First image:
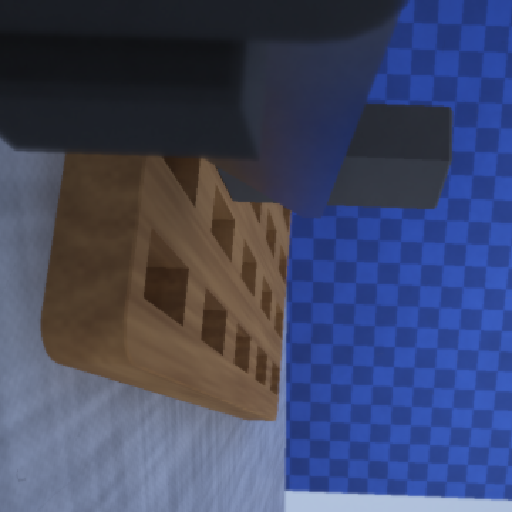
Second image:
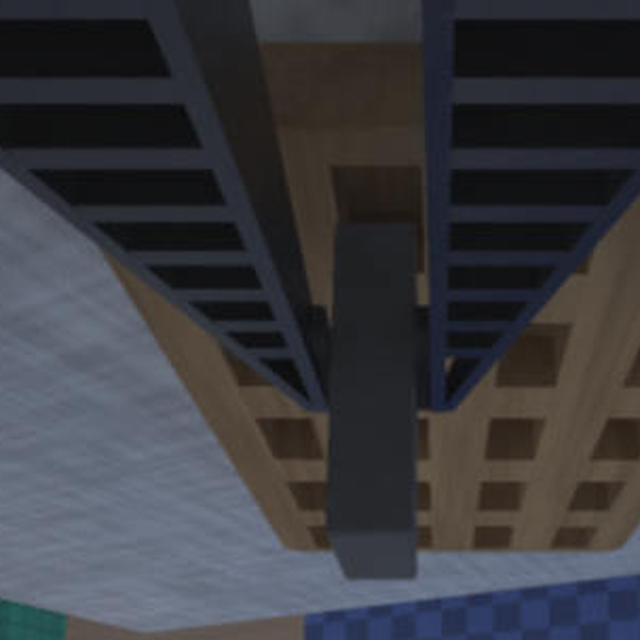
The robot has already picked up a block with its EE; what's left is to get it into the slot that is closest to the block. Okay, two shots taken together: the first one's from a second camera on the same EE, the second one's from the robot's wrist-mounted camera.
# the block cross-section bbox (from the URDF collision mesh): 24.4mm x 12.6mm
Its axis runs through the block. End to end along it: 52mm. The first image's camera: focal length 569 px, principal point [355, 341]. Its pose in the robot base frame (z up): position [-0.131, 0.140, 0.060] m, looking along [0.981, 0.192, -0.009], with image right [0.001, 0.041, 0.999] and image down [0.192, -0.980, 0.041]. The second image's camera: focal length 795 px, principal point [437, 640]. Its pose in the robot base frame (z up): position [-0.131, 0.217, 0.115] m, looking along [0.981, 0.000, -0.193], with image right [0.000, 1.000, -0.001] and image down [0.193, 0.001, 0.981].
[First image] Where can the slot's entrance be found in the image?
[182, 154]
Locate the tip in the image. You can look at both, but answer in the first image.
[222, 153]
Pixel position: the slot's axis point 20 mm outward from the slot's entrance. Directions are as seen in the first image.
[267, 157]
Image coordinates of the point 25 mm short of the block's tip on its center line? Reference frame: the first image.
[328, 157]
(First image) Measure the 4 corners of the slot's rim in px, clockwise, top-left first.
[167, 90], [200, 154], [195, 207], [160, 154]
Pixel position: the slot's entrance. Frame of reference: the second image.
[381, 225]
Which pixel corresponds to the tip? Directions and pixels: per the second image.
[380, 269]
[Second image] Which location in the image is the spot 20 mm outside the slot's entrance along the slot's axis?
[379, 327]
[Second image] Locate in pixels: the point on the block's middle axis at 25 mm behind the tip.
[377, 403]
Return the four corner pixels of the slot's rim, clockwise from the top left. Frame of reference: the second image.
[328, 165], [422, 166], [425, 274], [347, 274]
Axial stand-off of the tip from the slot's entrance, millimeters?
9.6 mm
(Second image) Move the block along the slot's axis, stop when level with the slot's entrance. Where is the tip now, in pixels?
[381, 221]
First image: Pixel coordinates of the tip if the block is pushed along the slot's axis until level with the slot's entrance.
[181, 152]
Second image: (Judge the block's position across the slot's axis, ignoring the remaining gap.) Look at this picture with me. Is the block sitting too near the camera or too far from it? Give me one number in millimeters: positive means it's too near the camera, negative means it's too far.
+1.0 mm
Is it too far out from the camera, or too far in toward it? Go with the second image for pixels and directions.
Too far in toward the camera, 1.0 mm.
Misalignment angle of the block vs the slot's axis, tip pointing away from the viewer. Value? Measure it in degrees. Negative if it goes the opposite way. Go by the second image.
0.1
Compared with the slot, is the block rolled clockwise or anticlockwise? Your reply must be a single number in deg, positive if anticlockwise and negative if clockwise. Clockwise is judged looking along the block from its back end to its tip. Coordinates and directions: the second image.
0.0
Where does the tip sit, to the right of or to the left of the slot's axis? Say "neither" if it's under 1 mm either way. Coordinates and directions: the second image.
neither
